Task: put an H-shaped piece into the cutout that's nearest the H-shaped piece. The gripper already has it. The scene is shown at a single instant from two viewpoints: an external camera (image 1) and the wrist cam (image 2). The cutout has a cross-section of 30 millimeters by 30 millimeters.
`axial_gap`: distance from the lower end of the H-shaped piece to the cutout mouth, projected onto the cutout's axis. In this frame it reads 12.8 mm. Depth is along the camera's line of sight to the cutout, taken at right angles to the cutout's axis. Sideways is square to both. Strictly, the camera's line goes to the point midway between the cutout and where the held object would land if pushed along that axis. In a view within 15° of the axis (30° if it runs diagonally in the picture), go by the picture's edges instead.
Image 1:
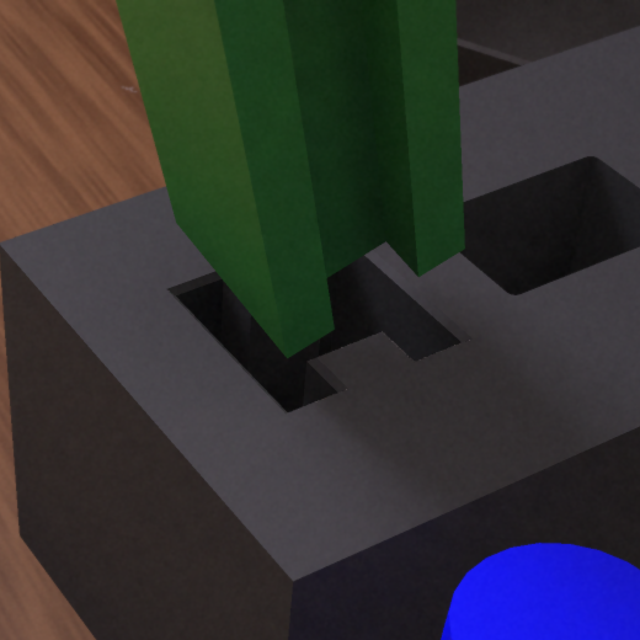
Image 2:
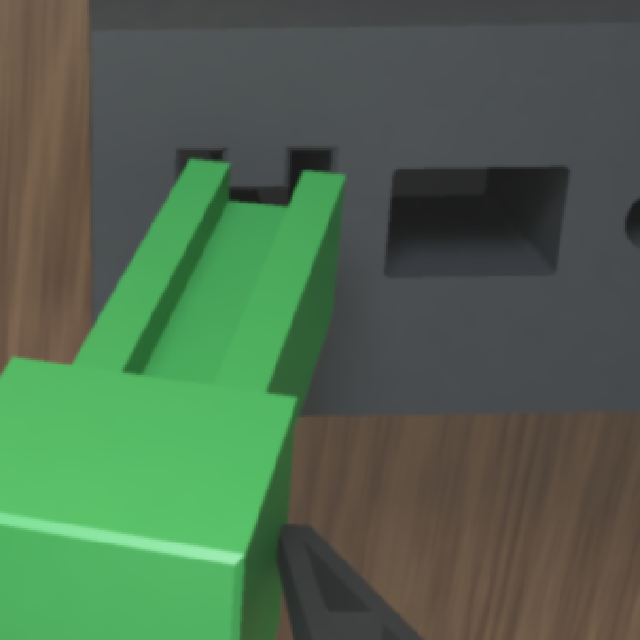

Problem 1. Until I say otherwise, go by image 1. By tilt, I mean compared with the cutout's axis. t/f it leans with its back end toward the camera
true
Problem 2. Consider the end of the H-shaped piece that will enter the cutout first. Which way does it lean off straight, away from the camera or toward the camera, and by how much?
Away from the camera, 17.7°
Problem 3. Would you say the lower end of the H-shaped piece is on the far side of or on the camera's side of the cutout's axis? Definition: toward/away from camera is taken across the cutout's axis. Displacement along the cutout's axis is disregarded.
far side
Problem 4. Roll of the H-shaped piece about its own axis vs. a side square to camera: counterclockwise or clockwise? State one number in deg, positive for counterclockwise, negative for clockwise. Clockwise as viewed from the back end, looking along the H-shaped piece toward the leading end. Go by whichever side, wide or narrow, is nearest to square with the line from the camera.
+26.5
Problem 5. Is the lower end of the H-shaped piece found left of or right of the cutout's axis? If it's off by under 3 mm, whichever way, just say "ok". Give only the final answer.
ok
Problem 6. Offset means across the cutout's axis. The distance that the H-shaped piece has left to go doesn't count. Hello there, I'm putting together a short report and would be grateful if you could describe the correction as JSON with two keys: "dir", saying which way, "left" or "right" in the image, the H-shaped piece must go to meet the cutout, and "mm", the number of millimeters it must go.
{"dir": "right", "mm": 0.9}
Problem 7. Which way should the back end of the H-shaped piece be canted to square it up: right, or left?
It should be canted right.
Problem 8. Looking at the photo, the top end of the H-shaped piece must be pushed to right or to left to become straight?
right
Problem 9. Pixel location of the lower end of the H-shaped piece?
[317, 235]
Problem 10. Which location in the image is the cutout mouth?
[316, 313]
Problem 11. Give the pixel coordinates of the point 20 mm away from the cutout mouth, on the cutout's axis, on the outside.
[326, 199]
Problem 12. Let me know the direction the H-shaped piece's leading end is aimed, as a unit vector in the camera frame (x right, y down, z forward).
[0.19, 0.48, 0.86]
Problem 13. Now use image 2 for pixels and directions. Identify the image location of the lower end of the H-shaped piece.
[262, 237]
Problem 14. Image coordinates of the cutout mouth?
[254, 226]
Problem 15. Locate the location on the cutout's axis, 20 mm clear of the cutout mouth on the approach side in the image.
[265, 258]
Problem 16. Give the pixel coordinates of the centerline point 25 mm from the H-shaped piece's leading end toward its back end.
[235, 299]
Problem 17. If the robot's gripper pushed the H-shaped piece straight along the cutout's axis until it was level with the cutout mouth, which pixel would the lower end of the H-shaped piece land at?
[255, 218]
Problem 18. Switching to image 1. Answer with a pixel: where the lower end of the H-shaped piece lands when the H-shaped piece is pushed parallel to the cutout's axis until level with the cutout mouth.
[311, 306]
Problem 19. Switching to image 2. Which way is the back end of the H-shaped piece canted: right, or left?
It's canted left.
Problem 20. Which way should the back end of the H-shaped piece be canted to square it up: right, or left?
It should be canted right.
